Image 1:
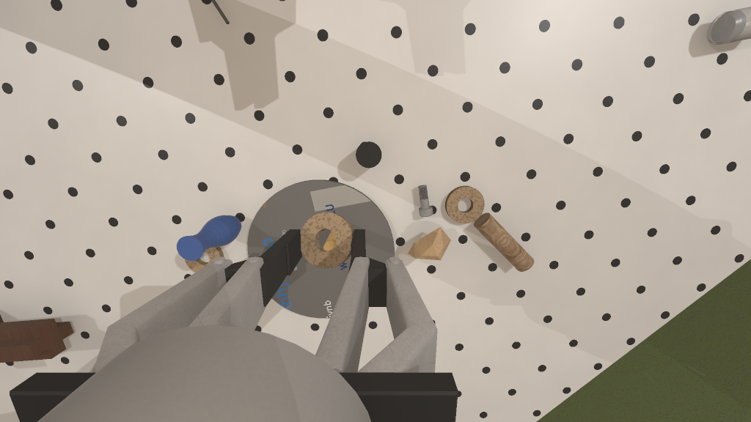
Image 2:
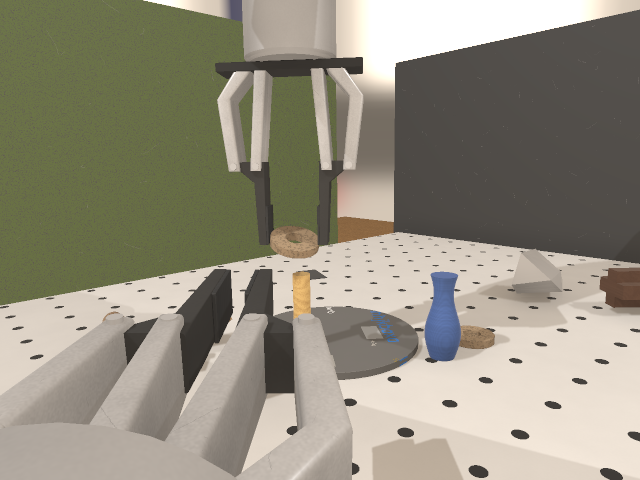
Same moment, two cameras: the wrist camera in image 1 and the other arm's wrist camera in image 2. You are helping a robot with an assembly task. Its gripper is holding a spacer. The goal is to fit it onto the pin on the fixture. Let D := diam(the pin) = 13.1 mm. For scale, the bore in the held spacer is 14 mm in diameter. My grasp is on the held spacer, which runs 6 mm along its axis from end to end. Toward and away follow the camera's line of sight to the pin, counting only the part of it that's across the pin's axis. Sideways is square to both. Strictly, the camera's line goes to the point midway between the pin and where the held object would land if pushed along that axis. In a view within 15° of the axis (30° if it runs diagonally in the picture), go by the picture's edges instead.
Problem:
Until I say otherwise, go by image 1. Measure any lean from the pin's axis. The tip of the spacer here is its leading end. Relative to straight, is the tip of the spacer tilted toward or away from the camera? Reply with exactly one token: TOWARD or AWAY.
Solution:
AWAY
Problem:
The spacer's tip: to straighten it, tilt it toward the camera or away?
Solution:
Toward, by 12.7°.
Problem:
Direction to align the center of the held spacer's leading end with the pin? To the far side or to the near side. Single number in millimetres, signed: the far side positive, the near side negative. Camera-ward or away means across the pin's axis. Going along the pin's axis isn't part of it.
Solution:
14.9
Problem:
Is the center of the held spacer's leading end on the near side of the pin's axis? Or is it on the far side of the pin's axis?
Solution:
Near side
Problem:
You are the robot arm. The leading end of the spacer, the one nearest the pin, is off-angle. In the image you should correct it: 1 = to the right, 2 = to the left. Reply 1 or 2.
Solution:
2
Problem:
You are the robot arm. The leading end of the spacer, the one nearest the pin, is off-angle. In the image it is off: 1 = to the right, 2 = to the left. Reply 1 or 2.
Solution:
1
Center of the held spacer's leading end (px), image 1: x=328, y=240
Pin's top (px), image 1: x=332, y=249
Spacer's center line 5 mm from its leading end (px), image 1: x=326, y=240
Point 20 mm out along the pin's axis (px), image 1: x=327, y=259
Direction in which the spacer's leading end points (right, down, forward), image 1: [0.20, 0.10, 0.98]
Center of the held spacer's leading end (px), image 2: x=294, y=245
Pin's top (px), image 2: x=301, y=273
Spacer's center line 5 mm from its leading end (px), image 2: x=295, y=239
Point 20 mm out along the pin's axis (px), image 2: x=300, y=247
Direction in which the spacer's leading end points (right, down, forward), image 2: [-0.15, 0.86, 0.49]
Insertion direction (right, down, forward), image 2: [0.02, 0.98, 0.17]
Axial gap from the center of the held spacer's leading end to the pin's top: 24.4 mm
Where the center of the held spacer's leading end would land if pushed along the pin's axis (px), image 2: x=295, y=279
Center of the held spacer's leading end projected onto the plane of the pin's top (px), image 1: x=334, y=228
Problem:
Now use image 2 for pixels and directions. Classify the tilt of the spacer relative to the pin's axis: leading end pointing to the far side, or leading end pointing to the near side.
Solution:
Far side
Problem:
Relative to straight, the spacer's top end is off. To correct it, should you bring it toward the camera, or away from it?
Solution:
away
